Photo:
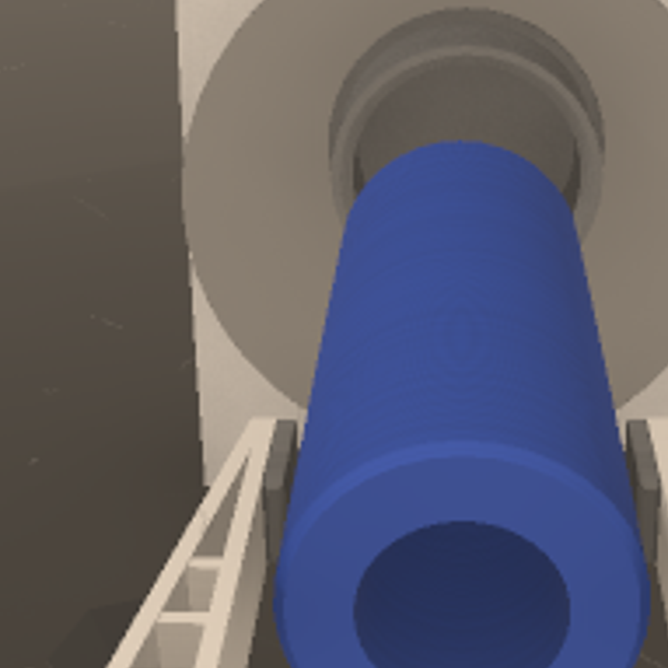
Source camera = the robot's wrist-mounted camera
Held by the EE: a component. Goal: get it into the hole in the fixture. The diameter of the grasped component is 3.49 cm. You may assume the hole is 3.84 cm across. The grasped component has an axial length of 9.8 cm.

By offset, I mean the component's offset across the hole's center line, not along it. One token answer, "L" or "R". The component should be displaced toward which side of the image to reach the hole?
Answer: R

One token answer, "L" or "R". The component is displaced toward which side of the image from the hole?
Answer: L

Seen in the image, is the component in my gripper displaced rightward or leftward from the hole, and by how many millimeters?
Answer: Leftward, 1 mm
